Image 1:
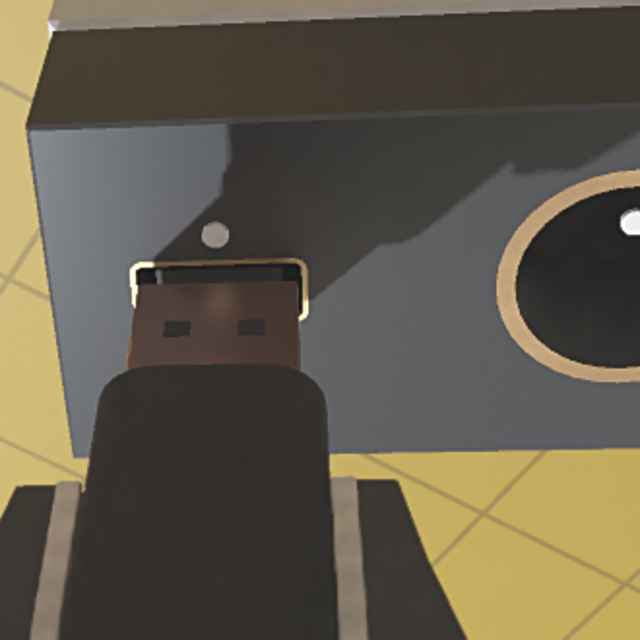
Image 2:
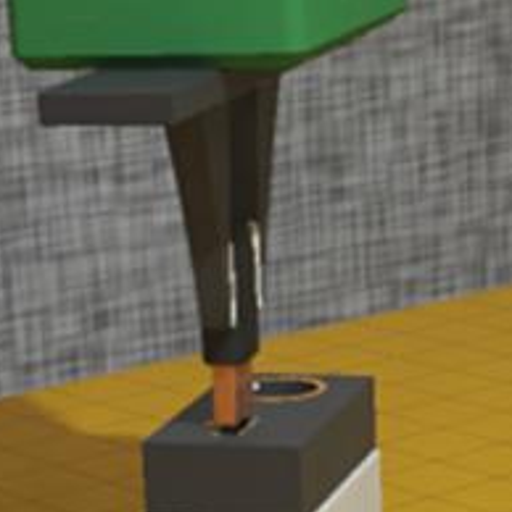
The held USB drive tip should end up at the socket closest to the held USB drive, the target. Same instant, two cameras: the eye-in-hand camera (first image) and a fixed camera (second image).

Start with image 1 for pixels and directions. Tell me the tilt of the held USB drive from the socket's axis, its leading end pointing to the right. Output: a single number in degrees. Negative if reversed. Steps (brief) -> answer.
Leading end at (218, 305)
30 mm back along its center line: (200, 625)
If it were straight, that would be at (204, 624)
The difference has a component of 3.5 px to the left
At about 17.62 px/mm, that's 3.5 / 17.62 = 0.2 mm
Its rear end leans asin(0.2 / 30) = 0° that way
Final answer: 0
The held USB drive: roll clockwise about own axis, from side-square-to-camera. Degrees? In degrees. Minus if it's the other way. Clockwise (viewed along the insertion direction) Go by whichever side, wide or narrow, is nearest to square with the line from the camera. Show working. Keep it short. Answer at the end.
Across its leading end, its midline runs from (139, 307) to (298, 303)
Square to the camera, that would run from (139, 300) to (298, 310)
So it's rolled about 6° anticlockwise
Final answer: -6
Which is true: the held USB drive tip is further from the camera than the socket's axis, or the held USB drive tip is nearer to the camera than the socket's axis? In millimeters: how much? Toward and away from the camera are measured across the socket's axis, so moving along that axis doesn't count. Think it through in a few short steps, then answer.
Image 1: leading end at (218, 305), socket at (219, 291)
Image 2: leading end at (234, 417), socket at (235, 426)
Let g be the gap along the axis, d the offset away from image 1's camera, and s the offset to the right in image 1
s ≈ 0.0 mm
In image 1 it looks 1.0 mm out along the axis: 0.59 g + 0.81 d = 1.0
In image 2 it looks 1.7 mm out along the axis: 0.97 g - 0.1 d + 0.23 s = 1.7
Solving: g = 1.7 mm, d = 0.0 mm
Final answer: 0.0 mm
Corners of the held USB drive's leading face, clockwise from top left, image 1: (136, 282), (297, 278), (299, 327), (142, 330)
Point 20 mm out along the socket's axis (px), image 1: (211, 478)
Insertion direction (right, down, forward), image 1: [0.05, -0.49, 0.87]
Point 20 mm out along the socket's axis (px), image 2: (230, 326)
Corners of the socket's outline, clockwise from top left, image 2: (213, 433), (232, 417), (257, 418), (238, 434)
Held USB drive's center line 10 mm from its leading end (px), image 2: (232, 367)
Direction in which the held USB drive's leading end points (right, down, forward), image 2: [0.05, 0.95, 0.31]
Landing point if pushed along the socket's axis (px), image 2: (234, 426)
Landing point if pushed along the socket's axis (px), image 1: (219, 291)
